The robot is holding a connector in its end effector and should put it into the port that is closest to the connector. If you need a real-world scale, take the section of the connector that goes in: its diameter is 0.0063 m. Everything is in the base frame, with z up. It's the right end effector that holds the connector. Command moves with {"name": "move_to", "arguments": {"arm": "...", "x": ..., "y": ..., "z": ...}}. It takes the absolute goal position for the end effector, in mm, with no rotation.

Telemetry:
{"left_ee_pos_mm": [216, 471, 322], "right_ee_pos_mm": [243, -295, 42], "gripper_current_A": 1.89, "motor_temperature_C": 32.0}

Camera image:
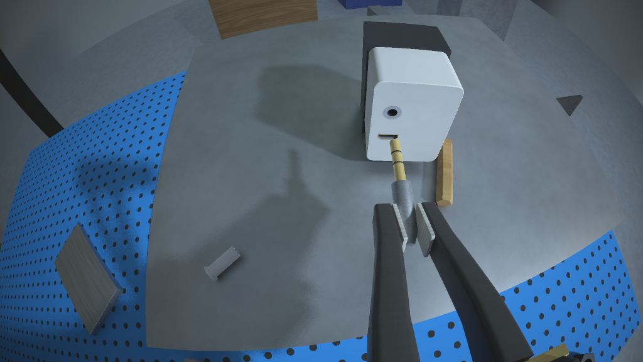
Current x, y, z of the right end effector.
[243, -295, 42]
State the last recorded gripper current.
1.89 A
